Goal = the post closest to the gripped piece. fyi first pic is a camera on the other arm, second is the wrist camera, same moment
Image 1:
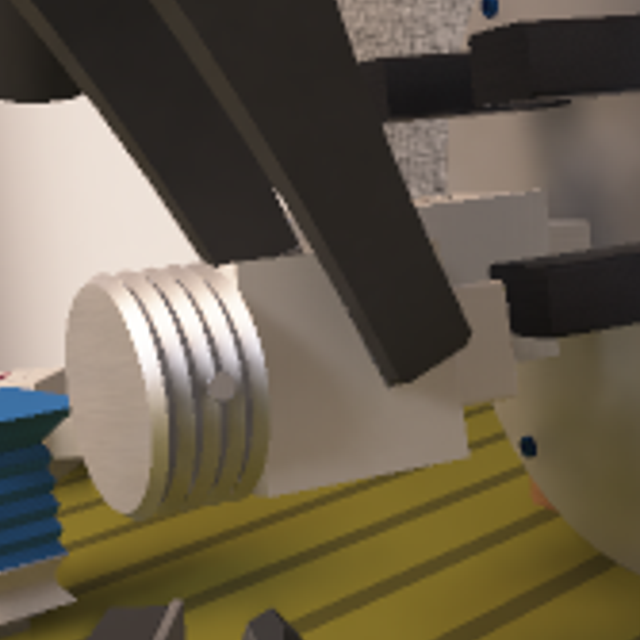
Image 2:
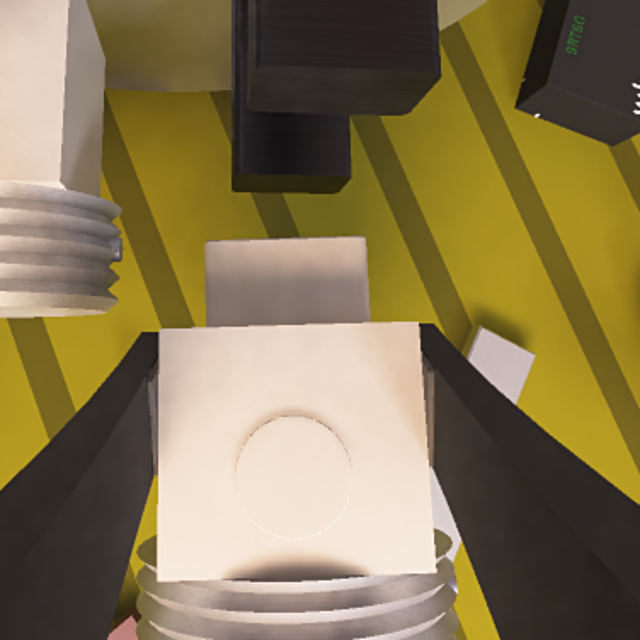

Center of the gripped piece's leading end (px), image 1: [472, 342]
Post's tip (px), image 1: [519, 300]
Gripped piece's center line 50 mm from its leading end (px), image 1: [229, 380]
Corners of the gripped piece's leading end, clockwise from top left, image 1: [428, 291], [504, 278], [520, 397], [444, 399]
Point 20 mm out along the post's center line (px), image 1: [429, 315]
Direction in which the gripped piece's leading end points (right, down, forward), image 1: [0.88, -0.15, 0.45]
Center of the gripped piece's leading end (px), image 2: [285, 247]
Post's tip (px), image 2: [289, 184]
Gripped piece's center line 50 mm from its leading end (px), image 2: [293, 518]
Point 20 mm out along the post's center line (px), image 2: [291, 289]
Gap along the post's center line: 11.2 mm
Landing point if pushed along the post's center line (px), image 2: [284, 192]
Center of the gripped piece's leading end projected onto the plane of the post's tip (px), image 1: [521, 333]
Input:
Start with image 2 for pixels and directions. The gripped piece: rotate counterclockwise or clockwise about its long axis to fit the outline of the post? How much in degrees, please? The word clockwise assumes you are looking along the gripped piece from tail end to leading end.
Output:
Clockwise, 6.9°
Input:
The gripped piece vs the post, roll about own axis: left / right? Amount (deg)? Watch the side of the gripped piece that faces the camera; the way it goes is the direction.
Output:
Left, 6.9°
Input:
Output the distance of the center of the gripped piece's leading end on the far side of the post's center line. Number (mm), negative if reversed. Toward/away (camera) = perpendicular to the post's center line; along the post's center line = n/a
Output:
+6.4
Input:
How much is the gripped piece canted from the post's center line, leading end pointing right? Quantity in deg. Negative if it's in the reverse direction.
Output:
-1.0
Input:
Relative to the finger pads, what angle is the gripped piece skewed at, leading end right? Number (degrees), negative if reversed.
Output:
0.0
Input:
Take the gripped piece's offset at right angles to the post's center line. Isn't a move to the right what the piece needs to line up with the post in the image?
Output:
Yes
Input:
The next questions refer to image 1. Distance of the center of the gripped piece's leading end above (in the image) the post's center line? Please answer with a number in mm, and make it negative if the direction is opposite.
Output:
-6.4
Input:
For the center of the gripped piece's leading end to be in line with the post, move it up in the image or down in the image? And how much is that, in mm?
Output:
Up, 6.4 mm
